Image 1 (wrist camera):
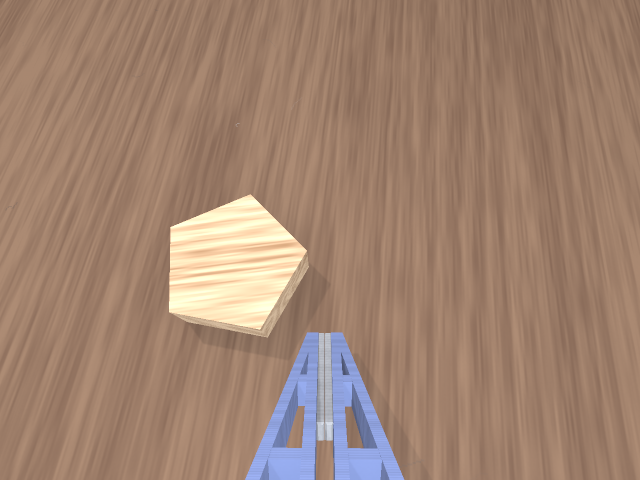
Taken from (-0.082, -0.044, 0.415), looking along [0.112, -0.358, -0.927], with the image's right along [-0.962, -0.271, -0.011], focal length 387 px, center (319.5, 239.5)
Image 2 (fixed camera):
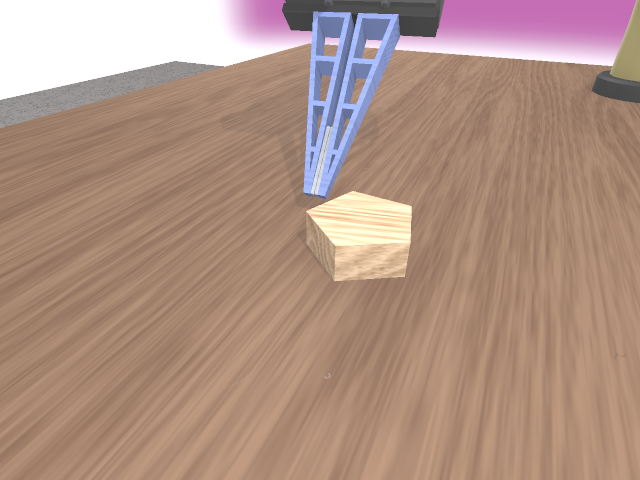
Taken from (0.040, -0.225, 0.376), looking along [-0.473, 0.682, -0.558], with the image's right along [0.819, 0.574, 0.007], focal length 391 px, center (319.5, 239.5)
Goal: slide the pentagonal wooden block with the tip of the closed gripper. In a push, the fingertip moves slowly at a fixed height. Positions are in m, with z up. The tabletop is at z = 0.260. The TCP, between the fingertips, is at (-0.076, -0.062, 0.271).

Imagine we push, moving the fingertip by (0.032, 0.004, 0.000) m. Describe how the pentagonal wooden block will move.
It slides, and turns clockwise by about 25° (seen from above).
